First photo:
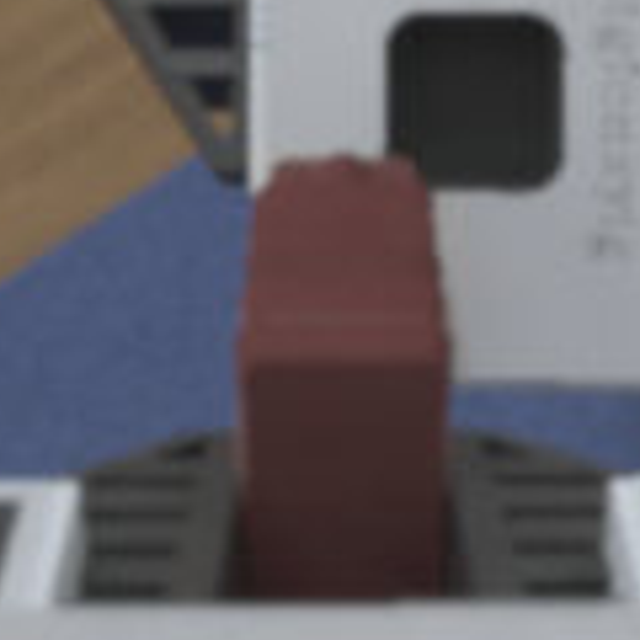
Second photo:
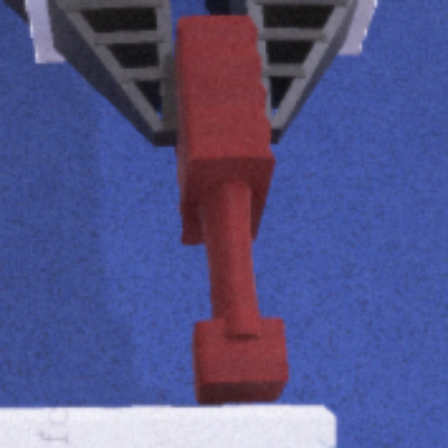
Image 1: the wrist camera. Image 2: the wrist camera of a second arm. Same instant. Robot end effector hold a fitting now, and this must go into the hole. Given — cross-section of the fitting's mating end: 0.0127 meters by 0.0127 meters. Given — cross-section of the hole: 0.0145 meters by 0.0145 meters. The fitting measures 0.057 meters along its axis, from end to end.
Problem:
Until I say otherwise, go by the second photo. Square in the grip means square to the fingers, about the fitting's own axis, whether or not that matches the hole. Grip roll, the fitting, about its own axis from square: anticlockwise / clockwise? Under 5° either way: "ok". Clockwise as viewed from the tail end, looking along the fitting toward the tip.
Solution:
ok

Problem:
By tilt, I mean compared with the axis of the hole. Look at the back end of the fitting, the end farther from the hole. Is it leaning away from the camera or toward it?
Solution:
Away

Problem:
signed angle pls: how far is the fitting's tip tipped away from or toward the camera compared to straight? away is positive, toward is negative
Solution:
-15°

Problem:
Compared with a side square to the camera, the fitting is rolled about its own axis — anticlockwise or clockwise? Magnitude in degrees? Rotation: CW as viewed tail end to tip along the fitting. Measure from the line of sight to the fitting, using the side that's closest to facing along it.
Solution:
7° anticlockwise

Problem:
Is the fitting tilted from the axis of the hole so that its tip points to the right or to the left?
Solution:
Right

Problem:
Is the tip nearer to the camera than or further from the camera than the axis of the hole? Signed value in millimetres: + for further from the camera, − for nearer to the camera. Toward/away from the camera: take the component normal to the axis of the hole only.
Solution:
11

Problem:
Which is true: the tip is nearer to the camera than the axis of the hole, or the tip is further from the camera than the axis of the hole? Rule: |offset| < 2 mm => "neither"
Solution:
Further
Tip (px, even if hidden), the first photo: (343, 223)
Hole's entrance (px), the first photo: (474, 102)
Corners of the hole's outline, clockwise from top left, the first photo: (391, 18), (558, 20), (556, 185), (390, 184)
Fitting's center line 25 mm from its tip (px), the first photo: (343, 342)
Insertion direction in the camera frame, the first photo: [-0.01, -0.21, 0.98]
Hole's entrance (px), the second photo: (163, 407)
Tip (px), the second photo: (241, 393)
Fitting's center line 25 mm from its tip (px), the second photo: (227, 234)
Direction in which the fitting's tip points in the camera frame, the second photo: [0.05, 0.98, -0.21]
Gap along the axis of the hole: 2 mm
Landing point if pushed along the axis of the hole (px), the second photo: (241, 406)
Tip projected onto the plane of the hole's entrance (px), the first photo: (343, 221)

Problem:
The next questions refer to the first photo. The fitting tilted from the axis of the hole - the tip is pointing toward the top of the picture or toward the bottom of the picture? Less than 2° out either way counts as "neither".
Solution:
Up
